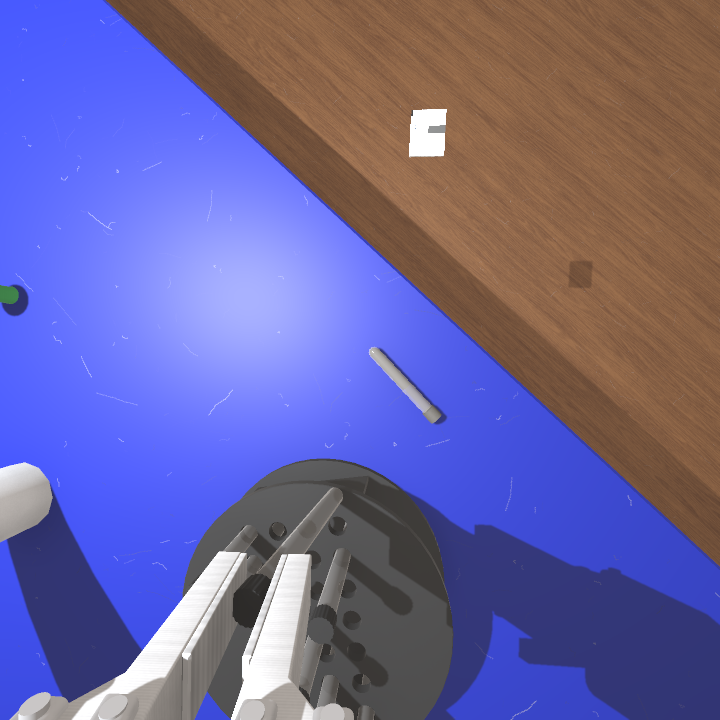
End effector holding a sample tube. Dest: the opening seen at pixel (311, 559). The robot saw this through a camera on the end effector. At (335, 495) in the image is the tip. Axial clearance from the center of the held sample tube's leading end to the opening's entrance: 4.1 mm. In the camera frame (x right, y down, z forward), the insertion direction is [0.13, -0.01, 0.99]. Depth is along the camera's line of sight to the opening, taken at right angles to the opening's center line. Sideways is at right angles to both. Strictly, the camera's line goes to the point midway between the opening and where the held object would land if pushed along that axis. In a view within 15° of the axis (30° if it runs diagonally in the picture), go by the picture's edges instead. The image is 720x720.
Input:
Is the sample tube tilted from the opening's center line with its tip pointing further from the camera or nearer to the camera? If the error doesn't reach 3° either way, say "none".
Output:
none
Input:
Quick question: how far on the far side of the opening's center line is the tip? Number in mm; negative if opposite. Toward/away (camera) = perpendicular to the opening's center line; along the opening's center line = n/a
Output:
-43.9
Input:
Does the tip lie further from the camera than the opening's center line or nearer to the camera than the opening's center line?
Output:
nearer
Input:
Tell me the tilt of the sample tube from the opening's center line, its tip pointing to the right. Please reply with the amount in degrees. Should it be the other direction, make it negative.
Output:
6
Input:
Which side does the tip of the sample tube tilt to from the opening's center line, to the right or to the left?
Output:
right
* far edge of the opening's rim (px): (308, 568)
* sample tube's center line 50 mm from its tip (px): (305, 534)
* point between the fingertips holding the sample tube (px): (264, 578)
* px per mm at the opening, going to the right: 1.7
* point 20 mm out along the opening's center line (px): (302, 581)
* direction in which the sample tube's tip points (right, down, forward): [0.22, 0.04, 0.98]
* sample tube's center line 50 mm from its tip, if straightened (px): (314, 540)
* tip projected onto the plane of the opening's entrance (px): (336, 492)
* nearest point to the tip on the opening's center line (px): (310, 563)
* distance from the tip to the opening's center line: 44.0 mm
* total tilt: 6°
